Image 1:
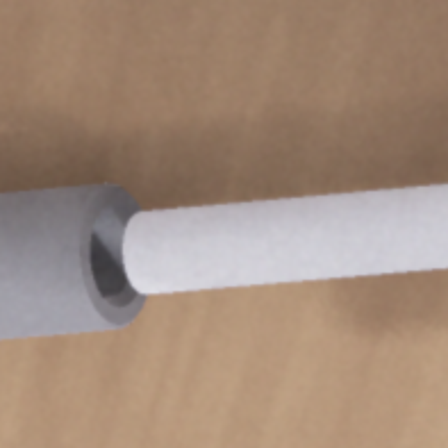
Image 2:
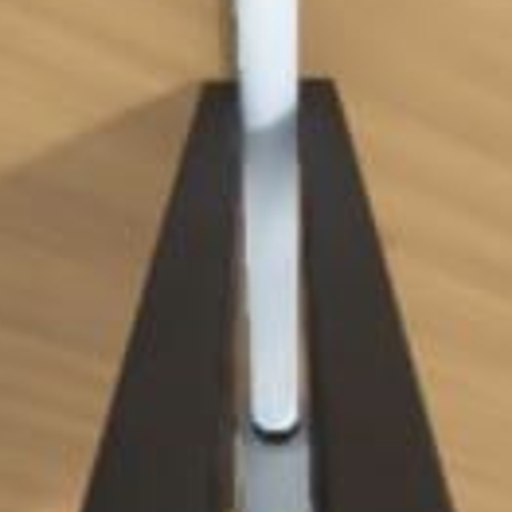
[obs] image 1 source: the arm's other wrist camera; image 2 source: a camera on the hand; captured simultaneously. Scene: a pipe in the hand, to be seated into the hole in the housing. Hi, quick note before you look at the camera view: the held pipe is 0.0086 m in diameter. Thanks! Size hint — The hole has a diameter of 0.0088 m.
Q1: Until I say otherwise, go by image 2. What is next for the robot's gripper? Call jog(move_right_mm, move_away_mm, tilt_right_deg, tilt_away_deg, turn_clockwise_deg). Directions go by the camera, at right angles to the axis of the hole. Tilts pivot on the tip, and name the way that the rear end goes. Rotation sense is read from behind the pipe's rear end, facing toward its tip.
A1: jog(0.0, -0.1, 0, 0, 0)
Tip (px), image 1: (144, 252)
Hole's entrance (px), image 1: (118, 255)
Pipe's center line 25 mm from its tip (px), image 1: (380, 231)
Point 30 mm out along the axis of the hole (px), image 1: (400, 230)
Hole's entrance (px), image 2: (275, 421)
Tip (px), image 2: (275, 411)
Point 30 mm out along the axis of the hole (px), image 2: (273, 310)
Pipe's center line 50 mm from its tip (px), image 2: (271, 211)
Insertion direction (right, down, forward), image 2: [0.01, 0.84, 0.54]
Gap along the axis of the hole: 2.8 mm
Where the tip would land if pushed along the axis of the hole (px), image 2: (275, 420)
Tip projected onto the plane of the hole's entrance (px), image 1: (118, 255)
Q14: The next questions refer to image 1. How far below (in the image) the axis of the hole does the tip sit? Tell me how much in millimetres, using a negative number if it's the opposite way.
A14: 0.0
